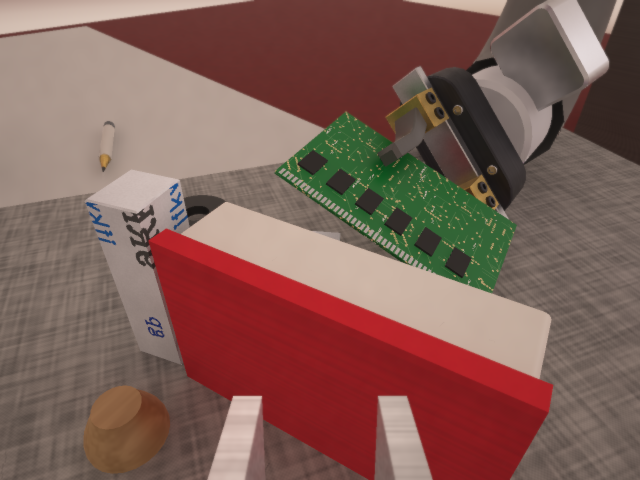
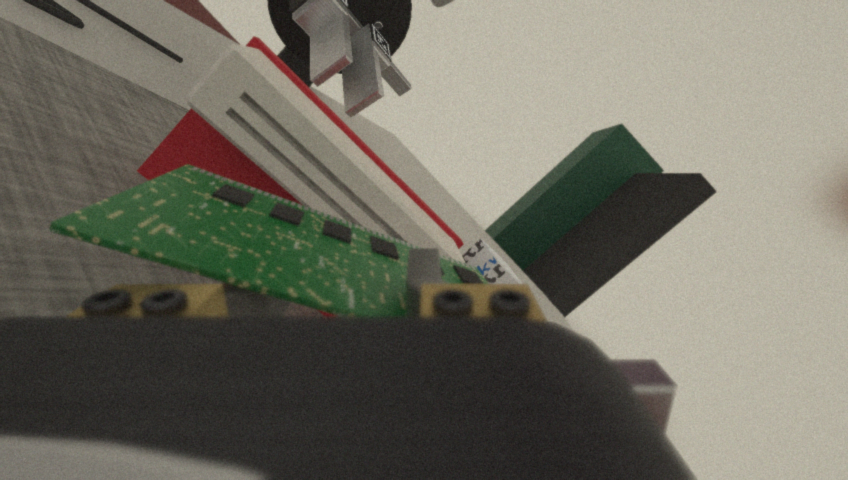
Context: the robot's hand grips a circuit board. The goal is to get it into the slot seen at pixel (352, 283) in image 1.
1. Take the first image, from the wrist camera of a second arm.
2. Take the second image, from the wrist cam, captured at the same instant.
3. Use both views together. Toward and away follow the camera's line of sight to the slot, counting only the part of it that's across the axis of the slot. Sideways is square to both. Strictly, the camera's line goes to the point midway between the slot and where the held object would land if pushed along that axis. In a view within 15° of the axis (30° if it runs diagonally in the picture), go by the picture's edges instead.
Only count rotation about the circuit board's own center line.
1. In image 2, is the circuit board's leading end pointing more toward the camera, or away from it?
Away

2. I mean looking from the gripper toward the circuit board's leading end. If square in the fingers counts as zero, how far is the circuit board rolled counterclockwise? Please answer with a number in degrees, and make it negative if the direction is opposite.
-24
